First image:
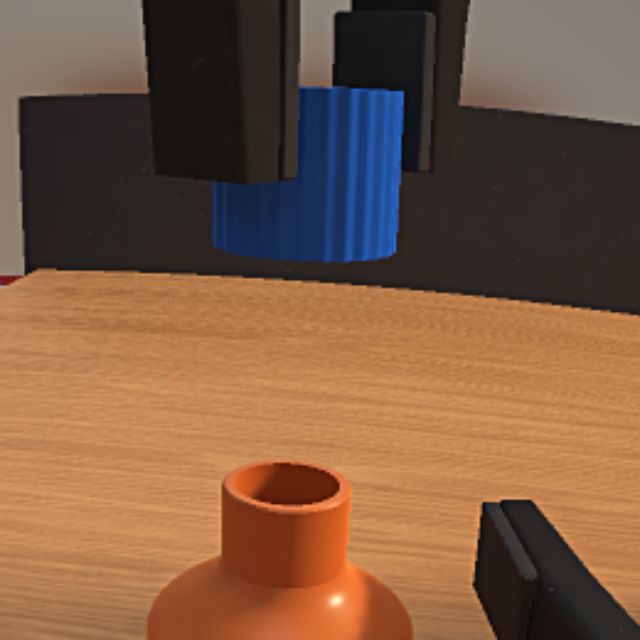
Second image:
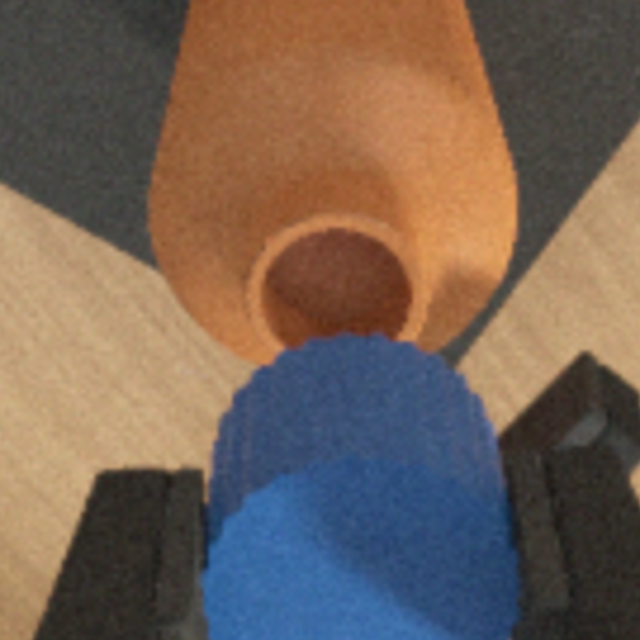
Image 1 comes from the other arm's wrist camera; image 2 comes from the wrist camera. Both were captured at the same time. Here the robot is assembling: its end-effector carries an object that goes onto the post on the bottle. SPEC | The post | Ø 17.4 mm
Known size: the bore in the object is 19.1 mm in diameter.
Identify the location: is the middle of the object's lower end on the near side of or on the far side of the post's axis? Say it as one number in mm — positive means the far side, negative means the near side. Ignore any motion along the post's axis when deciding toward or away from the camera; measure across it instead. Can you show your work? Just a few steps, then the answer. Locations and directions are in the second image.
The second image: leading end at [355, 463], post at [336, 298]
The first image: leading end at [303, 244], post at [287, 483]
Let g be the gap along the axis, d the offset away from the second image's camera, and s the offset to the right in the second image
s ≈ 1.0 mm
In the second image it looks 13.1 mm out along the axis: 0.4 g + 0.92 d - 0.01 s = 13.1
In the first image it looks 29.5 mm out along the axis: 0.92 g - 0.27 d + 0.29 s = 29.5
Solving: g = 31.9 mm, d = 0.4 mm
=> 0.4
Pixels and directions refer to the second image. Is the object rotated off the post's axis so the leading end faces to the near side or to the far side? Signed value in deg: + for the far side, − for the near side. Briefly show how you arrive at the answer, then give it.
If it were straight, the object would be seen about 29° from end-on
It's seen about 29° from end-on
Its back end leans 29 - 29 = 0°
=> 0
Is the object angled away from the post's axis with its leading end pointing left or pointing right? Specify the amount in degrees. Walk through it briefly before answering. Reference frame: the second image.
Leading end at [355, 463]
10 mm back along its center line: [358, 527]
If it were straight, that would be at [358, 527]
The difference has a component of 0.0 px left
At about 13.43 px/mm, that's 0.0 / 13.43 = 0.0 mm
Its back end leans asin(0.0 / 10) = 0° that way
=> 0 deg
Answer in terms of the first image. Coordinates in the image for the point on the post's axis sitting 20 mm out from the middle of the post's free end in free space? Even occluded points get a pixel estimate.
[292, 338]
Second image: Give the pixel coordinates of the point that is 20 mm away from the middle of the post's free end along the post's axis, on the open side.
[339, 393]
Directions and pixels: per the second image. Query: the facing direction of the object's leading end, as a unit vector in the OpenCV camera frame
[-0.02, -0.52, 0.85]
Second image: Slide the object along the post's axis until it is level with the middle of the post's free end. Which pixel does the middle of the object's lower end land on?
[347, 300]
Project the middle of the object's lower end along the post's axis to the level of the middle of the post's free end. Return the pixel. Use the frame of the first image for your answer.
[294, 482]
